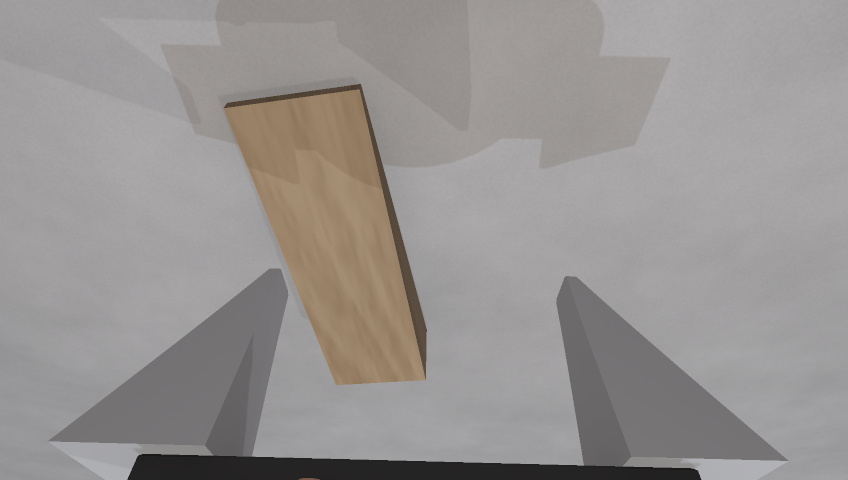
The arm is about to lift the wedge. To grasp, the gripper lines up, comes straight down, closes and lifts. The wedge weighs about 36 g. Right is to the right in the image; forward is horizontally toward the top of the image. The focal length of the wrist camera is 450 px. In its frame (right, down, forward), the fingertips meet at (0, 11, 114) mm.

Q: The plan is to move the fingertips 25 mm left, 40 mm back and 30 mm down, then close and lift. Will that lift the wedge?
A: Yes.

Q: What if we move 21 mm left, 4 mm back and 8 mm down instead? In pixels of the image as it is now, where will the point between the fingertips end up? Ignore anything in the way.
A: (345, 270)

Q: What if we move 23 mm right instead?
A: (514, 285)

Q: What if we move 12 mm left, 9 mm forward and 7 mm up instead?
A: (368, 282)
